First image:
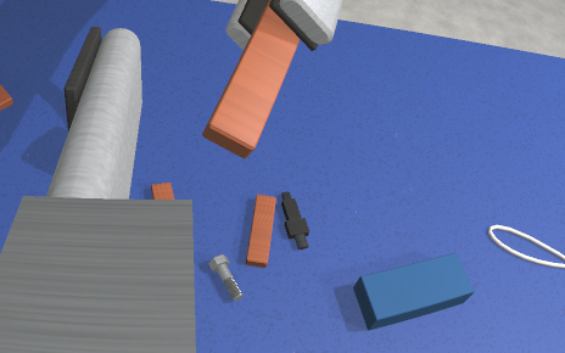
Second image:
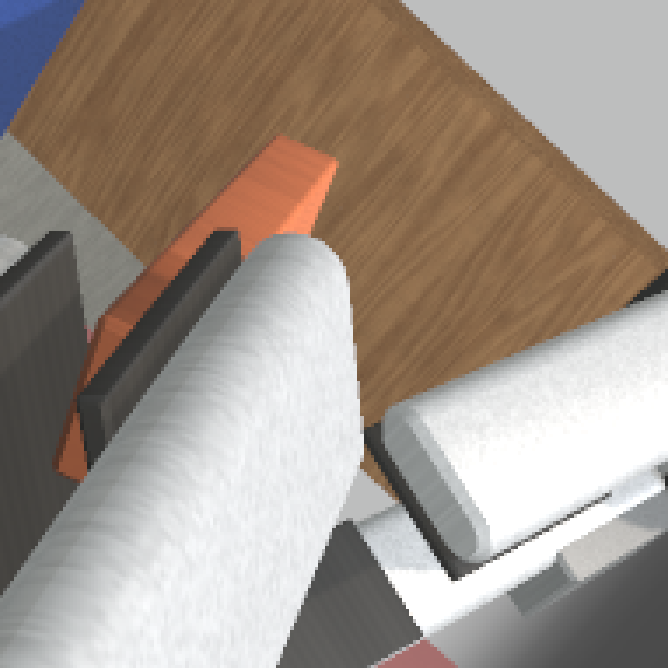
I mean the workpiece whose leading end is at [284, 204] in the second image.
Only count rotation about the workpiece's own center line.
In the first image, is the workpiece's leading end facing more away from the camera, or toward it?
Toward

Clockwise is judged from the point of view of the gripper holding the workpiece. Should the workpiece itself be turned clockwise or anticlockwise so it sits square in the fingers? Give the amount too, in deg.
25° anticlockwise

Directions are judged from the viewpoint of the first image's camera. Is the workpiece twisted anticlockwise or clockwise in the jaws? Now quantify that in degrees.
25° anticlockwise

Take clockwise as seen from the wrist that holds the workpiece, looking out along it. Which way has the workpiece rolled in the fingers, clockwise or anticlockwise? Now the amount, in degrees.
25° clockwise
